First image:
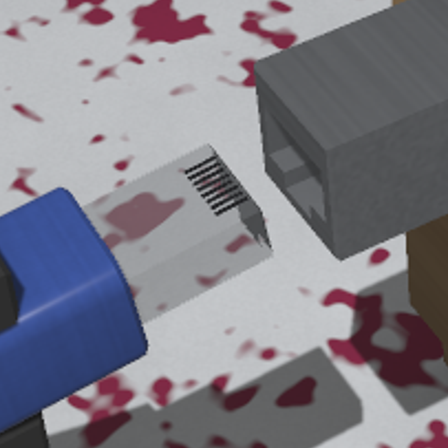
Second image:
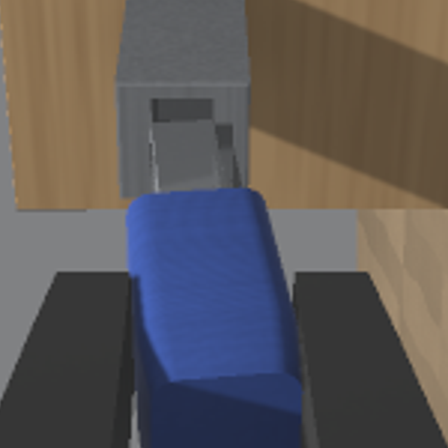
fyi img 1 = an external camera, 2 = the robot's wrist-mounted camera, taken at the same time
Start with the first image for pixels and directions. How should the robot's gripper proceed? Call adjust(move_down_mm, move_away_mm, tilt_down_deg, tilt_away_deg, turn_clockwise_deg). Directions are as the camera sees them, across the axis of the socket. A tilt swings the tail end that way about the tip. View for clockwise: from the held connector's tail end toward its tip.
adjust(-1.2, 1.3, -4, -5, 0)
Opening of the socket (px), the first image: (294, 162)
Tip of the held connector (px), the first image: (241, 198)
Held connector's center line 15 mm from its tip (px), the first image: (107, 267)
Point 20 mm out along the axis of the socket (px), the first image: (115, 238)
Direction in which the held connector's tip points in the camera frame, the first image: [0.87, -0.42, 0.27]
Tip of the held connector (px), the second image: (181, 165)
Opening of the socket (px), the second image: (183, 143)
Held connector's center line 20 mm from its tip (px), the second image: (201, 287)
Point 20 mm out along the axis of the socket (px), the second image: (179, 255)
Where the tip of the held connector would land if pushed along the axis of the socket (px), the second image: (182, 130)
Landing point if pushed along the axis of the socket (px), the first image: (302, 172)
